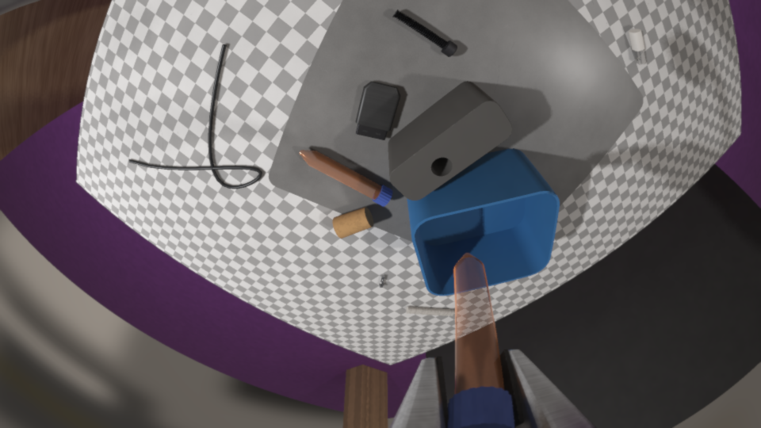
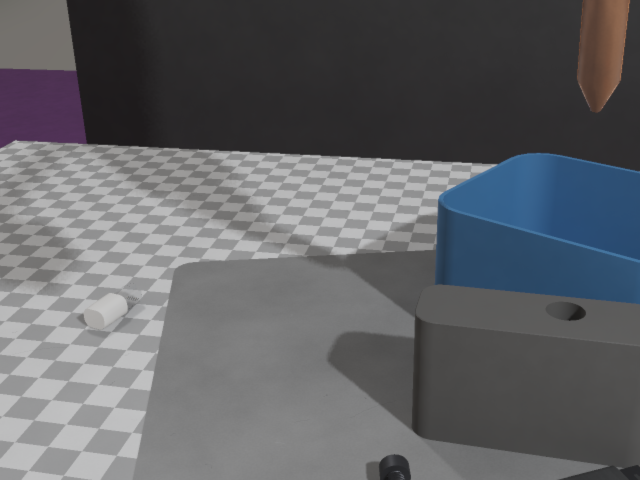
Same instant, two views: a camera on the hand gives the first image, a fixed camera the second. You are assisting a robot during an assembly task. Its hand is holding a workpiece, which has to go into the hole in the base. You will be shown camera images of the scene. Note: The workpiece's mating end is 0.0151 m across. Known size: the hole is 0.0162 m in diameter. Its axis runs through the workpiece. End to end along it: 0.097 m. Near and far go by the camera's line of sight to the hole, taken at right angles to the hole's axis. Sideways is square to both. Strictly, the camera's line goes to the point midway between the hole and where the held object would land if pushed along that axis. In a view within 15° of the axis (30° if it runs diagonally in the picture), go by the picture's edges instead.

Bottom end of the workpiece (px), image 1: x=467, y=255
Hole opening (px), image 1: x=441, y=167
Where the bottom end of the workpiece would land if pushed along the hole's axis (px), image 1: x=441, y=171

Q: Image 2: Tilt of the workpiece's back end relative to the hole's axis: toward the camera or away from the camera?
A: Toward

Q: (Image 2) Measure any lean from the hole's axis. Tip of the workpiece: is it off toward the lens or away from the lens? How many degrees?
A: Away from the lens, 19°
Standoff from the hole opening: 85.0 mm
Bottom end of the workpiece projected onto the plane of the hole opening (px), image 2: x=572, y=308
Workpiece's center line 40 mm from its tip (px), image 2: x=604, y=11
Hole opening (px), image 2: x=565, y=311

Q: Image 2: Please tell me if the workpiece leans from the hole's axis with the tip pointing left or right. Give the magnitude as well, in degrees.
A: Right, 1°
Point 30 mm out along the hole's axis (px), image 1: x=449, y=189
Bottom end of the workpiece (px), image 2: x=595, y=109

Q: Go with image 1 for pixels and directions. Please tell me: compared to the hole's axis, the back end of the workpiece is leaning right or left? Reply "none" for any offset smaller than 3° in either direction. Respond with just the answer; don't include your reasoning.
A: Left

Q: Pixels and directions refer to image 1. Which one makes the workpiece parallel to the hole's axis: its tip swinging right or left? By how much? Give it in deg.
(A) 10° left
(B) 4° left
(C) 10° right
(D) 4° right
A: B

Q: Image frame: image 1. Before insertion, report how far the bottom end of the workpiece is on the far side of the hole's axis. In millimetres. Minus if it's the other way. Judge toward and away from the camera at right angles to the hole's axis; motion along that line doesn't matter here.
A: +3.5

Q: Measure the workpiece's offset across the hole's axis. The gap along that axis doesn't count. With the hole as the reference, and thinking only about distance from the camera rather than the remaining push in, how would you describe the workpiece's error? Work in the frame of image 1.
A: Further from the camera than the target
